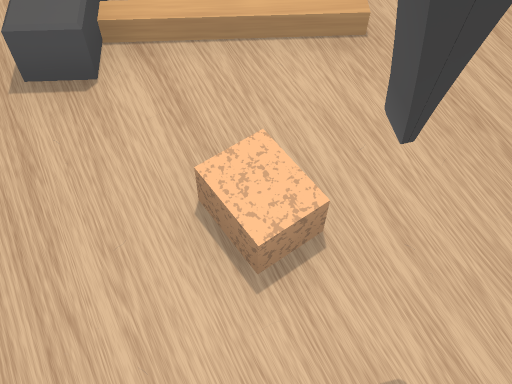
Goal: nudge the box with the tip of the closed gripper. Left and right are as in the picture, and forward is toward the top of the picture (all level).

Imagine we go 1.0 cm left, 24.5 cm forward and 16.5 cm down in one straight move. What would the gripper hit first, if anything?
The mallet
